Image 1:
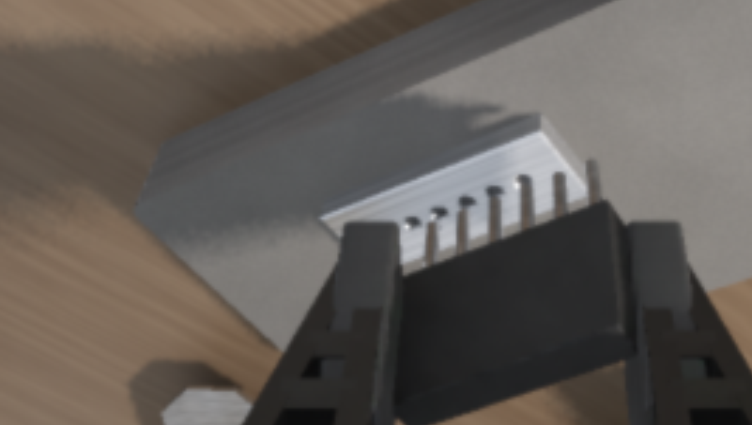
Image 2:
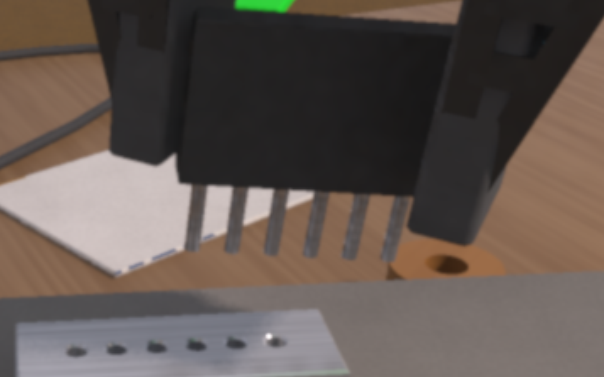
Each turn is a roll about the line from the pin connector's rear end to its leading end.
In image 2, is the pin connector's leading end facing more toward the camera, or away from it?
Away

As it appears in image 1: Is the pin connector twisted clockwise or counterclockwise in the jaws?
Counterclockwise
